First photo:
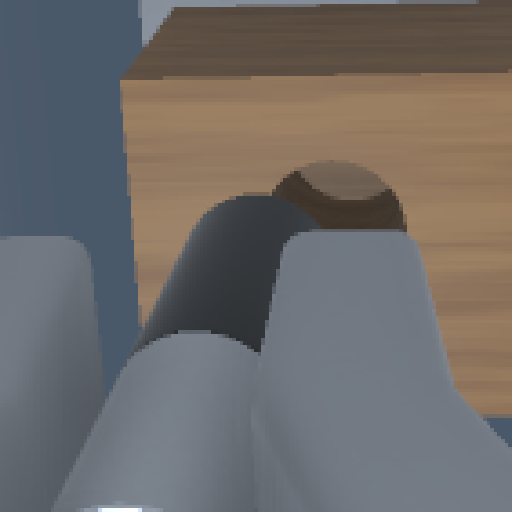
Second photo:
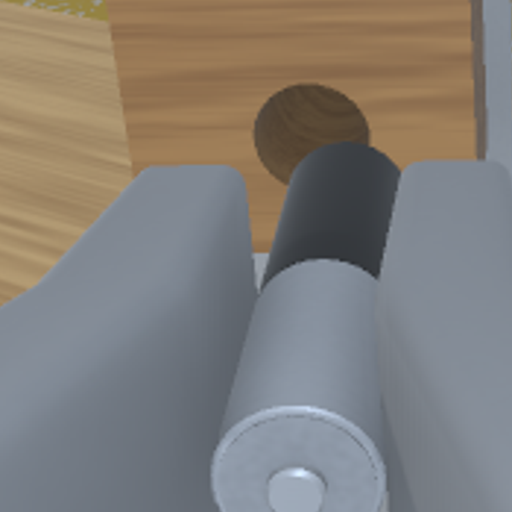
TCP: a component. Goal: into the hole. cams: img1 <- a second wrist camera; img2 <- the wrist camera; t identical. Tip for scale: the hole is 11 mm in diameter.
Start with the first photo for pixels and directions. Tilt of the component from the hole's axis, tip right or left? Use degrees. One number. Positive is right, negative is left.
2
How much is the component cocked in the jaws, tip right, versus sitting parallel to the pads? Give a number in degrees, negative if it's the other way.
3
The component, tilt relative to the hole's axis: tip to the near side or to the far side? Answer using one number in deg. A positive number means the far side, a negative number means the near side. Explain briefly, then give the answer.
If it were straight, the component would be seen about 20° from end-on
It's seen about 23° from end-on
Its tail end leans 23 - 20 = 3° to the far side, so its tip points to the near side
Answer: -3
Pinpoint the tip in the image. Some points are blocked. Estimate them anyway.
[260, 263]
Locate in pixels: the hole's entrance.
[333, 230]
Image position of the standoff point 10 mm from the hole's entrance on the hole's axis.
[325, 274]
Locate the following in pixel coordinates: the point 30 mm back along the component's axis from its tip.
[182, 465]
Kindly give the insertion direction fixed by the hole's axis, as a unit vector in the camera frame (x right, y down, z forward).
[0.03, -0.36, 0.93]
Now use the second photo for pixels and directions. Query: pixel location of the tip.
[348, 196]
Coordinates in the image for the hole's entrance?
[312, 139]
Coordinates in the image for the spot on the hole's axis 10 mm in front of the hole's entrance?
[296, 184]
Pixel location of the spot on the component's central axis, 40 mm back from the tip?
[304, 448]
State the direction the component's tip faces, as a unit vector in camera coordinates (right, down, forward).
[-0.02, -0.42, 0.91]
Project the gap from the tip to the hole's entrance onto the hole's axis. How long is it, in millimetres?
10.4 mm
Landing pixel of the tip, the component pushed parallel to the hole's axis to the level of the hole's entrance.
[361, 148]
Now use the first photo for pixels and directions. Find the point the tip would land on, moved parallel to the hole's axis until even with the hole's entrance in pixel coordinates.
[273, 218]
